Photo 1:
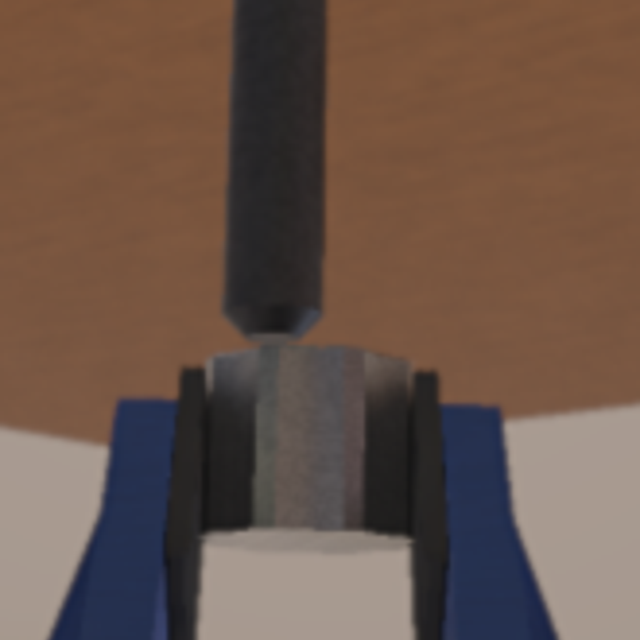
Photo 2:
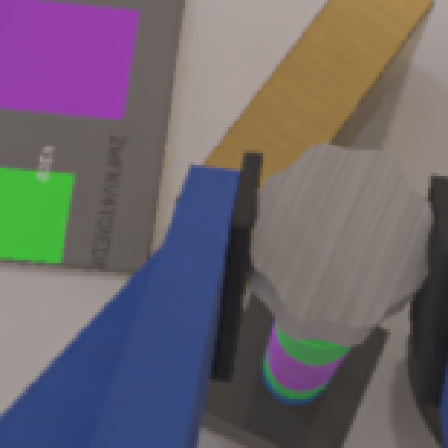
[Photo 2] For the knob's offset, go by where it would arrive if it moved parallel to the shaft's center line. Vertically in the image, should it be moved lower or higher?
Higher

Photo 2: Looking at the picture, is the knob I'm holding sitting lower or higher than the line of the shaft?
lower

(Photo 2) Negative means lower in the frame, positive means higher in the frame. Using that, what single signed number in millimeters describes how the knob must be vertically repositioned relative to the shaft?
+5.8 mm

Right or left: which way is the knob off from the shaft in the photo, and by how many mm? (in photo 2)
Left, 3.8 mm
